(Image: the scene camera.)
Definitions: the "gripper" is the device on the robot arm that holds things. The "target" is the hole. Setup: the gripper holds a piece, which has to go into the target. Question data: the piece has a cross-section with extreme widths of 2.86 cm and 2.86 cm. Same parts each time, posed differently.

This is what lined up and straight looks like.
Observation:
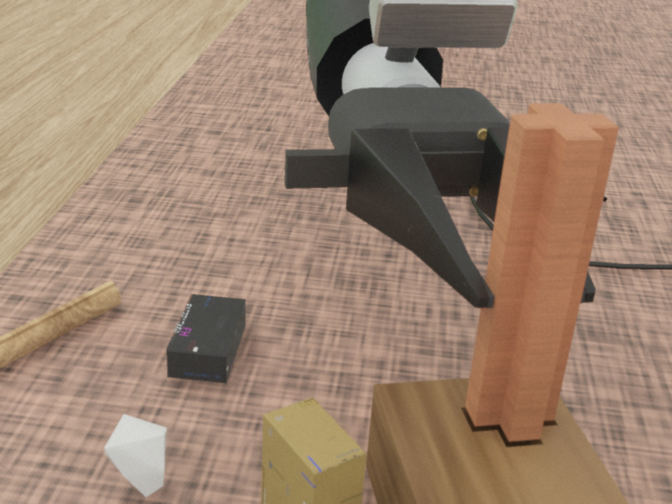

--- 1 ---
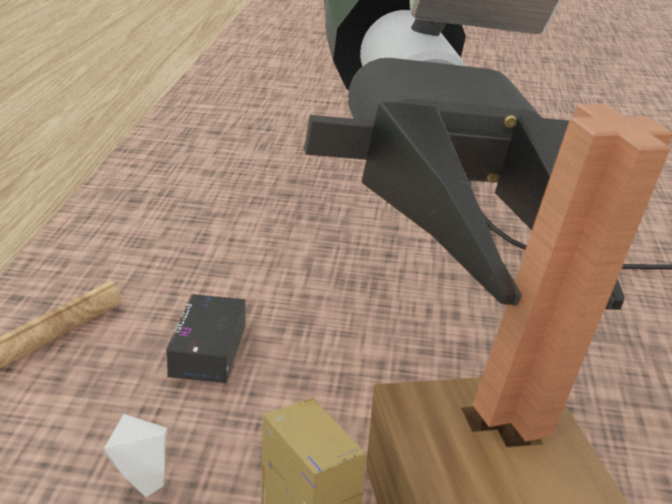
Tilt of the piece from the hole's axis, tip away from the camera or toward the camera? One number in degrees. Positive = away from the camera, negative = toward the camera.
0.9

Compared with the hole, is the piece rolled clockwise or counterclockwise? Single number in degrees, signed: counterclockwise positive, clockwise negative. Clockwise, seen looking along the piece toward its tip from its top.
13.1

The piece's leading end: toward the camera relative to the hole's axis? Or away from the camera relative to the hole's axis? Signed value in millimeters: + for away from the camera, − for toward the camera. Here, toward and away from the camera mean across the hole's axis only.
-1.5
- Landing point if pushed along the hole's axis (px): [513, 420]

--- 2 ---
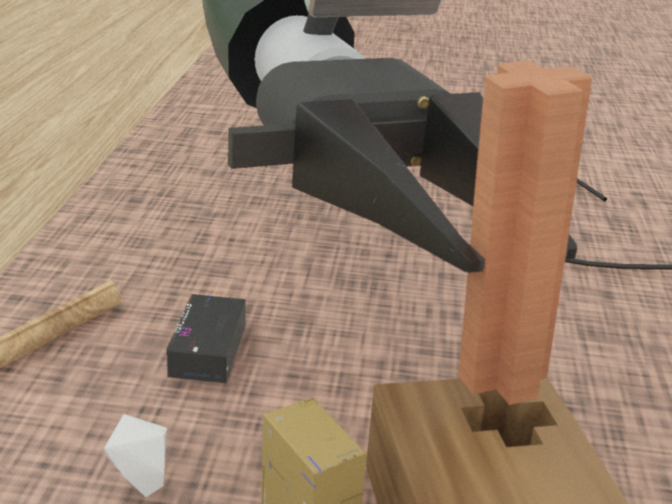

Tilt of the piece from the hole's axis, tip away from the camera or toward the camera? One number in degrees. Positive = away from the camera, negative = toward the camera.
1.2

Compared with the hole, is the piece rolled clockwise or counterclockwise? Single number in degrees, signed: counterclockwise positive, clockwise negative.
9.2

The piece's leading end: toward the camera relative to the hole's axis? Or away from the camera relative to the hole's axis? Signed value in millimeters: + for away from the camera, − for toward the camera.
4.2
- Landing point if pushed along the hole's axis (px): [497, 406]

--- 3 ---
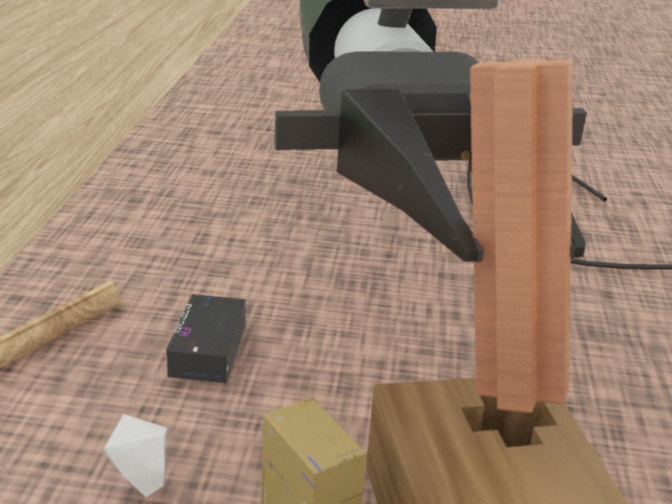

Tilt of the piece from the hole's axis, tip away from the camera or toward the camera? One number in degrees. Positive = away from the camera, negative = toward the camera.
-10.8

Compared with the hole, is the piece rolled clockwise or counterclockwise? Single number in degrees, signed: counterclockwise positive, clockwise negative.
-31.8

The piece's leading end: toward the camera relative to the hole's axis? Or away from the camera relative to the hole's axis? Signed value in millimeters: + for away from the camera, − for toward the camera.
-6.6
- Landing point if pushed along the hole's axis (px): [515, 429]

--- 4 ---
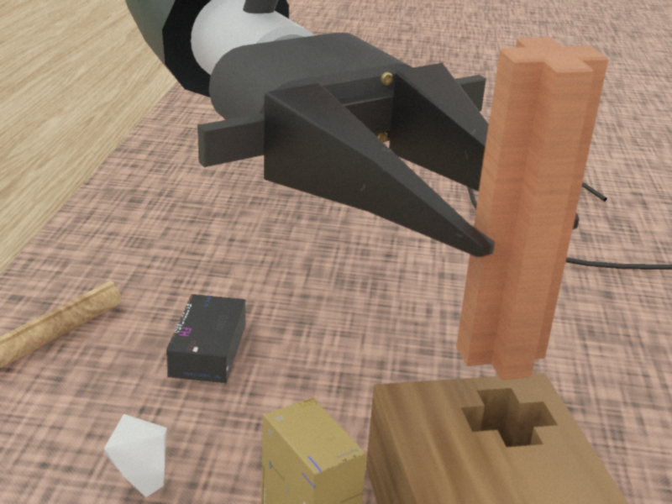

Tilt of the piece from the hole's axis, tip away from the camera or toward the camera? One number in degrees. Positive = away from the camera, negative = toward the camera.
2.5

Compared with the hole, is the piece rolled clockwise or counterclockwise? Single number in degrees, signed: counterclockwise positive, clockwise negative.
2.2

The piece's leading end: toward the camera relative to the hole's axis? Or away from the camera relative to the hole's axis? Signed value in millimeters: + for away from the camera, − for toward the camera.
9.0
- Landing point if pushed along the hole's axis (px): [492, 397]

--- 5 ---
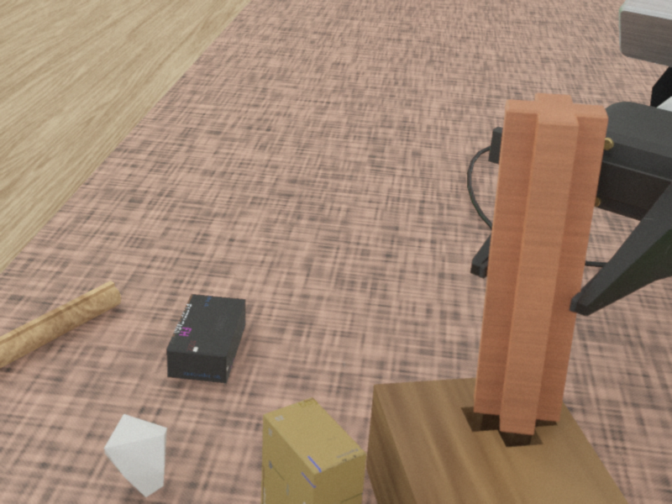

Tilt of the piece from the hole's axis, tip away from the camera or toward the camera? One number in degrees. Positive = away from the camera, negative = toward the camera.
-1.3

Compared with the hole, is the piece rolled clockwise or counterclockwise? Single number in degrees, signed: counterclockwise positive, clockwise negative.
-19.6

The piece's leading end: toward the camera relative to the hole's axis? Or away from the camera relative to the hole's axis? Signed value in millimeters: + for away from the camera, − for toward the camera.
1.0
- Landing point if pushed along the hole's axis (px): [514, 415]

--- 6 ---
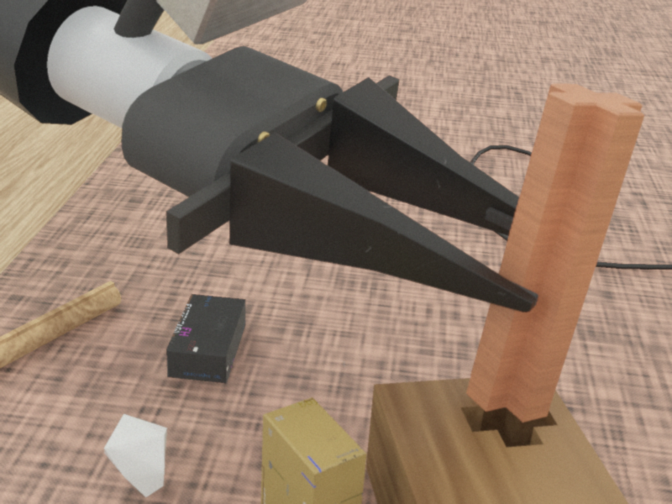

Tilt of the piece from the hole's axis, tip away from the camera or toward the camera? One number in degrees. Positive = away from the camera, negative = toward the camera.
-5.1

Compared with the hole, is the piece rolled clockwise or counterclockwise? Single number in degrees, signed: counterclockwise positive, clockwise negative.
19.3

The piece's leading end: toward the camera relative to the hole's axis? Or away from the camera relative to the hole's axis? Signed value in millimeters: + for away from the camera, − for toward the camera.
3.6
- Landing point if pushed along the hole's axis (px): [505, 408]

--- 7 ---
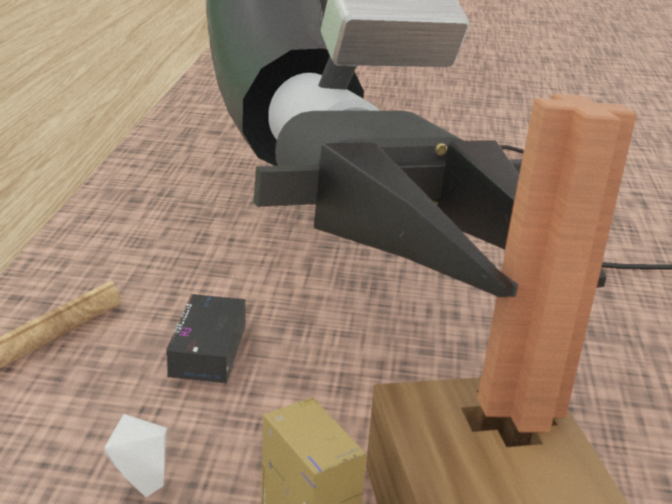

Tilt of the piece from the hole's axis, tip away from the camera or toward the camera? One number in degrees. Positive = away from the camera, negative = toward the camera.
-6.7

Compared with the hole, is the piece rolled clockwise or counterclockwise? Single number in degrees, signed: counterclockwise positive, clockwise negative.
-4.2

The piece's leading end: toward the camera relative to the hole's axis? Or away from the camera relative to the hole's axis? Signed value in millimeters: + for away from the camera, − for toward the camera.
2.7
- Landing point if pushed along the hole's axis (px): [520, 413]
